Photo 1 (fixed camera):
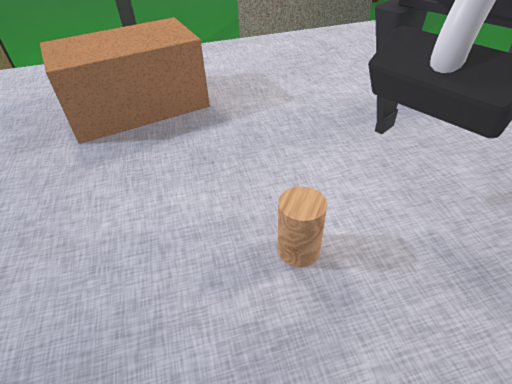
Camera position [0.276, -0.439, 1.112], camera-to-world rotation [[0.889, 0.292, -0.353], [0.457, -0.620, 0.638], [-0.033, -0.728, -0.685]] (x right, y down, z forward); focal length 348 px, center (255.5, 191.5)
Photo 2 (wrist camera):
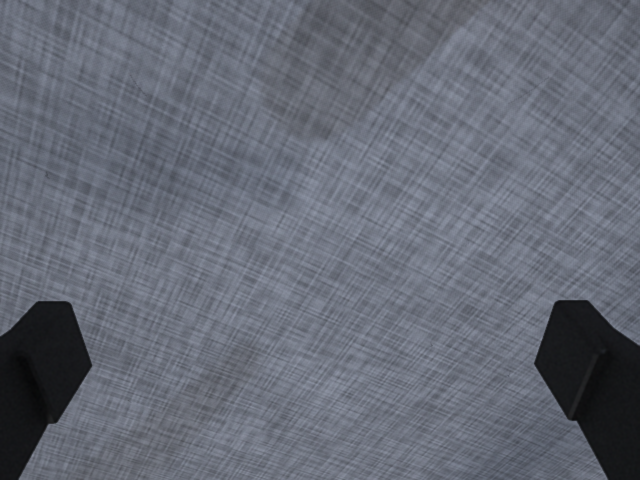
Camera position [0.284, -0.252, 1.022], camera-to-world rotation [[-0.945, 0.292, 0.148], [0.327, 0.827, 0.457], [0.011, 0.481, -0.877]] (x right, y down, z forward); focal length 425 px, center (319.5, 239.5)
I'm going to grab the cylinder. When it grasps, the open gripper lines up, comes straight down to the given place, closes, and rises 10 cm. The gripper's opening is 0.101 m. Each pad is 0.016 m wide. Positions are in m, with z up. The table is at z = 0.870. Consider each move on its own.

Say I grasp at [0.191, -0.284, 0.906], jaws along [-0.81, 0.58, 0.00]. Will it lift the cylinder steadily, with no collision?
No

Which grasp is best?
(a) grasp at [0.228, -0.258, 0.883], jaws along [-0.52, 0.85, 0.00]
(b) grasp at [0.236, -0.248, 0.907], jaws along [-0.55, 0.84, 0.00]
(a)

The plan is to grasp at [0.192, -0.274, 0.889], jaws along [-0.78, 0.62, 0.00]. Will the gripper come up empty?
Yes

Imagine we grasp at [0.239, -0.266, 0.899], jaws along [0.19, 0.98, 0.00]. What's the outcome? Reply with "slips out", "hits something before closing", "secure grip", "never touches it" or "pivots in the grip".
slips out

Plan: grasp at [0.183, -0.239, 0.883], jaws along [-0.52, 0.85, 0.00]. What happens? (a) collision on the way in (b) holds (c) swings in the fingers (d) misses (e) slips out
a

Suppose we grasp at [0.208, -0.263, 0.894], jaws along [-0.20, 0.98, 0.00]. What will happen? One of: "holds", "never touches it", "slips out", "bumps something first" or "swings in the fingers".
holds

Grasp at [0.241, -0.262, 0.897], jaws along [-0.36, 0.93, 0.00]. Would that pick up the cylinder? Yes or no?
No
